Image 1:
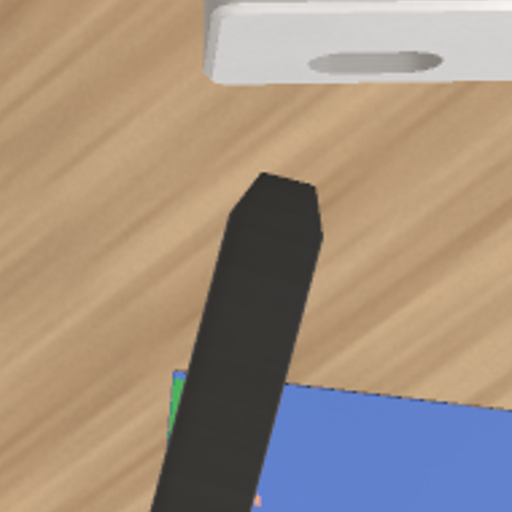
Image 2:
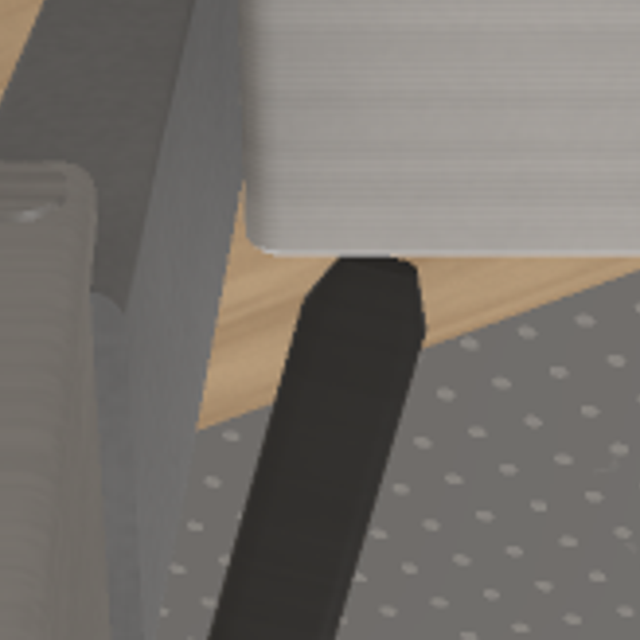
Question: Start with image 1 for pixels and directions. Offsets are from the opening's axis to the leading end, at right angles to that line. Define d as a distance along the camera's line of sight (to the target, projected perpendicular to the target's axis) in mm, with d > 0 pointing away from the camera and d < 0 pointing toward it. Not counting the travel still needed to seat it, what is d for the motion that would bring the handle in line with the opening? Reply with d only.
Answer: -2.0
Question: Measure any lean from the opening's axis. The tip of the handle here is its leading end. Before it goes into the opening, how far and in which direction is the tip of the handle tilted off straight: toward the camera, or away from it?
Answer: 2° away from the camera
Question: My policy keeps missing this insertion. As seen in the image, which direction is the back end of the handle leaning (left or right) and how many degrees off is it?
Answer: Left, 15 degrees
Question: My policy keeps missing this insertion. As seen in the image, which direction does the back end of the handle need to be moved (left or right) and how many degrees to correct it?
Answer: Right, 15 degrees
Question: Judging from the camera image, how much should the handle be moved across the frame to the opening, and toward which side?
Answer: 7.6 mm toward the right
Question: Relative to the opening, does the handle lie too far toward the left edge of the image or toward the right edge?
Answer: It lies too far toward the left edge.
